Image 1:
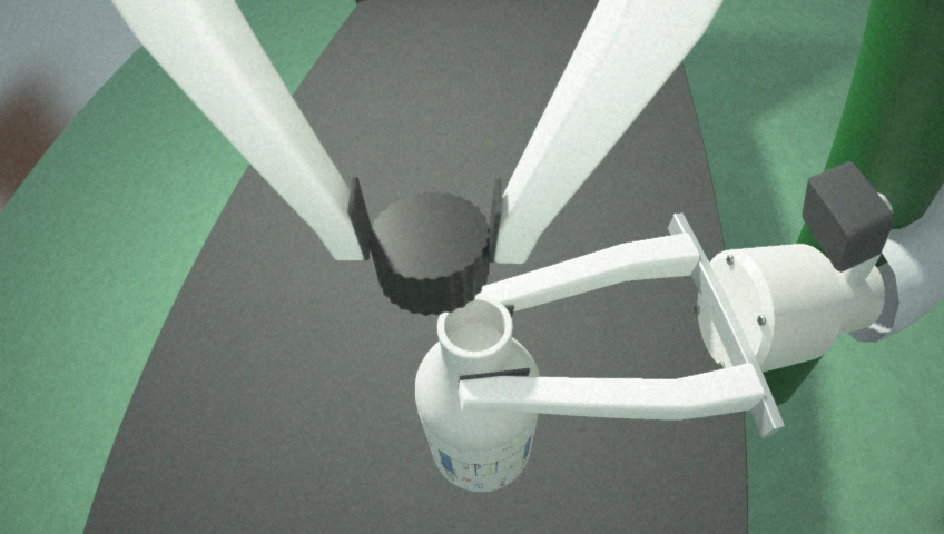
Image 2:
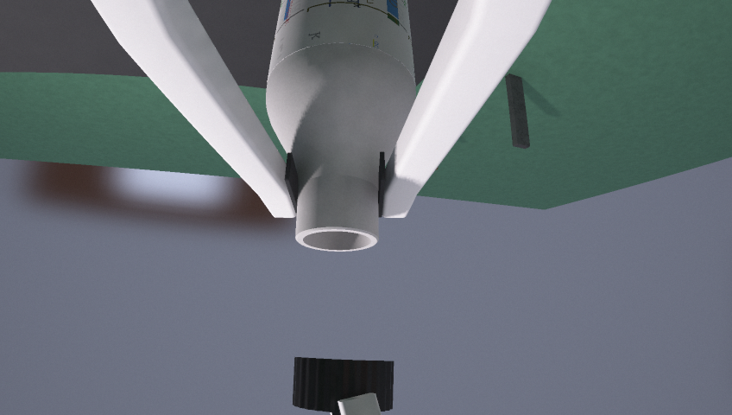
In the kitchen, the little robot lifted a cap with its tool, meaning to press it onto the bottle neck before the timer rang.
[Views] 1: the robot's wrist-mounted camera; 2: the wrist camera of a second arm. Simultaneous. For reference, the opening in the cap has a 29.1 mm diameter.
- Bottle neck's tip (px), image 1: (474, 324)
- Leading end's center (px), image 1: (433, 269)
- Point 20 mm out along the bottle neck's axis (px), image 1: (473, 294)
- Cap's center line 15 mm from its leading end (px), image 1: (429, 236)
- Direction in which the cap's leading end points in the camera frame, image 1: [0.03, 0.64, 0.77]
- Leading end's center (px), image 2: (344, 359)
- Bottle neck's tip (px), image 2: (337, 241)
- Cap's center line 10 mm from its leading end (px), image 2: (343, 387)
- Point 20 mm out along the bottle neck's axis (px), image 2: (336, 300)
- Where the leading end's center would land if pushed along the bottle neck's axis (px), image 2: (345, 250)
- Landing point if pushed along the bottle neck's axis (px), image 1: (443, 335)
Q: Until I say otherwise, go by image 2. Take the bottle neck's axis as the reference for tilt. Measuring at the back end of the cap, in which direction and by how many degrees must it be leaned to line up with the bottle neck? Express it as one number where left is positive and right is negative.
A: -2°
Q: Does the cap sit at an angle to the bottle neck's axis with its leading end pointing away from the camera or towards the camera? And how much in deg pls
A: Away, 1°
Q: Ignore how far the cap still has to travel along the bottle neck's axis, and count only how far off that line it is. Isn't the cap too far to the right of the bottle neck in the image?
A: Yes
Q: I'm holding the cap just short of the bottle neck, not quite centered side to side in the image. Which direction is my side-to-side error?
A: Rightward.
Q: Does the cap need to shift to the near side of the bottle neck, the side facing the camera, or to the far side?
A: near
